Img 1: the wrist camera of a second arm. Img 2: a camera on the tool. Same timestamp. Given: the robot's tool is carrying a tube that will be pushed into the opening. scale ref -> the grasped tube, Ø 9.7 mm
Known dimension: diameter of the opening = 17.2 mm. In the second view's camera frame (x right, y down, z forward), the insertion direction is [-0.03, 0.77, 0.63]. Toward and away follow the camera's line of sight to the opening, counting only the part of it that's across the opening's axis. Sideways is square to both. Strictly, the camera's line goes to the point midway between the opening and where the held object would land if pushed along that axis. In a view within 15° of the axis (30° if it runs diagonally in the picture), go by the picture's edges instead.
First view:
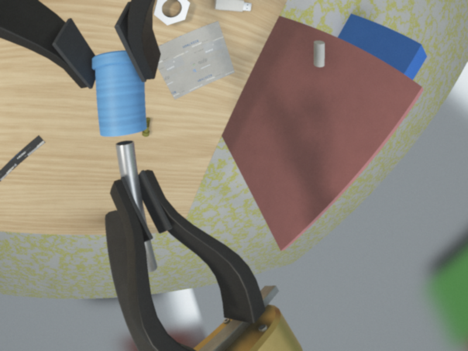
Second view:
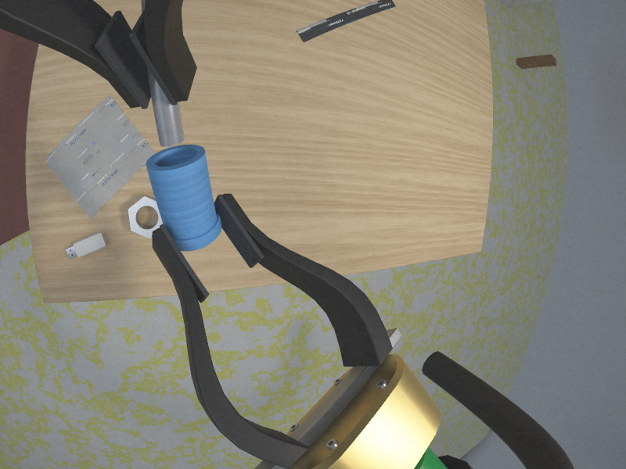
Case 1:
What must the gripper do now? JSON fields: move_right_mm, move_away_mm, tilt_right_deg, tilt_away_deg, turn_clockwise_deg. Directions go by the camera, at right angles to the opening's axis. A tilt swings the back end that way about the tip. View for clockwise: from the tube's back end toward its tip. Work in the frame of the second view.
{"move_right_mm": 0.0, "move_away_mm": 0.0, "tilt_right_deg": 0, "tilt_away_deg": 0, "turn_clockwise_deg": 0}
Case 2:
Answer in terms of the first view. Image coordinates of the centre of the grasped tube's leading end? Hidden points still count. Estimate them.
[124, 142]
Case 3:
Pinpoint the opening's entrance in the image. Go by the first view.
[123, 130]
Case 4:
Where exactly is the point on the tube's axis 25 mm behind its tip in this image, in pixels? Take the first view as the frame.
[131, 188]
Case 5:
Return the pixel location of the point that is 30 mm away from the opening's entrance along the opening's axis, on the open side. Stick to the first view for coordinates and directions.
[131, 186]
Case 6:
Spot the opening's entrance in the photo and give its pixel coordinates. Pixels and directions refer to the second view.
[175, 156]
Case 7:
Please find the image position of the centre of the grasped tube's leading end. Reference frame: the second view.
[172, 141]
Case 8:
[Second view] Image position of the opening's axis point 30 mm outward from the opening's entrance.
[162, 79]
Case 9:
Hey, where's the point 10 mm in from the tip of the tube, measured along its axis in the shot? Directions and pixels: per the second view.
[167, 116]
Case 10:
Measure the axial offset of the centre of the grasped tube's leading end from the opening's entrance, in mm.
6.2
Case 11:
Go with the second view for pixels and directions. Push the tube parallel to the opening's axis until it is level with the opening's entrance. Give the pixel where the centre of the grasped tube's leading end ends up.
[175, 156]
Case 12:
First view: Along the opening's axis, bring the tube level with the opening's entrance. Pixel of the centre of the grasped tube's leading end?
[123, 130]
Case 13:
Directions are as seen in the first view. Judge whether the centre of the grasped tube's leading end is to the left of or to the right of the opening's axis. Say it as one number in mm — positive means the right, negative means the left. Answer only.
0.0
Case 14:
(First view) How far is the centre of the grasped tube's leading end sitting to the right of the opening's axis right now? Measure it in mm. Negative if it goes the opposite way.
0.0
